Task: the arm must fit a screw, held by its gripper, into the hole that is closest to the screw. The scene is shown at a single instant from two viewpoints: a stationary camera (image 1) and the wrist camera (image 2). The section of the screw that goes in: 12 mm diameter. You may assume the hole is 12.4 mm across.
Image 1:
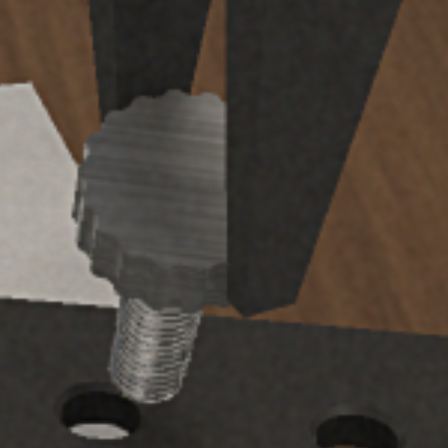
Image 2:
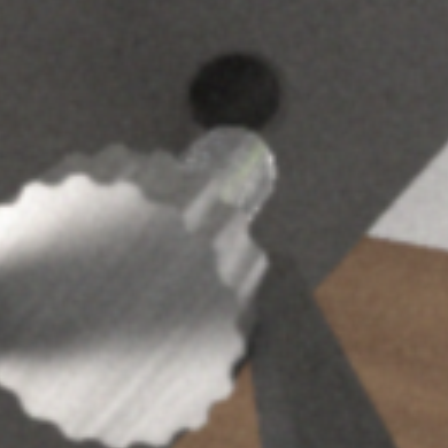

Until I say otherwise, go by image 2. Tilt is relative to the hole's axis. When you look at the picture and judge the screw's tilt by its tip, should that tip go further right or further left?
The tip should go further left.

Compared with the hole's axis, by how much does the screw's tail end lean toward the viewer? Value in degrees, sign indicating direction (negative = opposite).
15

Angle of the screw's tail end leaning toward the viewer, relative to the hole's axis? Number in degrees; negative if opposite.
15

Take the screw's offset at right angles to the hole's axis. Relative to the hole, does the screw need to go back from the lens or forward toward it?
Forward toward the lens, 6.9 mm.

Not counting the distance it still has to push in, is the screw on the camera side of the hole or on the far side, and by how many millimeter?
On the far side, 6.9 mm.
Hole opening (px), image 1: (101,409)
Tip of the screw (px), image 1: (146,371)
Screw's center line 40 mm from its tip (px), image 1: (179,217)
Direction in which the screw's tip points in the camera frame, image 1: [-0.02, 0.41, 0.91]
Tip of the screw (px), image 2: (232,168)
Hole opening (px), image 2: (235,101)
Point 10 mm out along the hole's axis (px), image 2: (242,135)
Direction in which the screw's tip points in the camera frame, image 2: [0.35, -0.42, 0.84]
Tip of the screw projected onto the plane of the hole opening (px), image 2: (228,150)
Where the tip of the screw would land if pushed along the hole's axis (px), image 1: (143,399)
